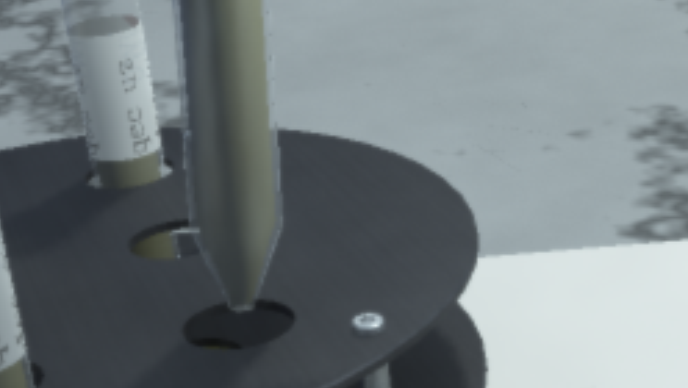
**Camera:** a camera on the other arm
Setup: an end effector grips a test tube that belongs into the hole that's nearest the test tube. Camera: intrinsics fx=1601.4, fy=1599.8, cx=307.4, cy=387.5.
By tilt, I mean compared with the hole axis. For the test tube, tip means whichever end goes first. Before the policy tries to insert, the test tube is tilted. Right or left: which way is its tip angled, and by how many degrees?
Left, 4 degrees
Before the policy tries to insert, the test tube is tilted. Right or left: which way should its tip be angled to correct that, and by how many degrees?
Right, 4 degrees
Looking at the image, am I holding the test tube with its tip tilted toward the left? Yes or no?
Yes
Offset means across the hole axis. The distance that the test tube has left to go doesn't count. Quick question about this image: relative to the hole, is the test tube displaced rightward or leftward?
It's displaced rightward.
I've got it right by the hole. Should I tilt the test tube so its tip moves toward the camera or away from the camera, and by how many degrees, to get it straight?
Tip away from the camera, 10°
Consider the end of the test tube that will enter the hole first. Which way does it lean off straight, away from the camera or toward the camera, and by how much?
Toward the camera, 10°
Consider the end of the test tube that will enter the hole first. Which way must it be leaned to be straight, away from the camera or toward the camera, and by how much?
Away from the camera, 10°
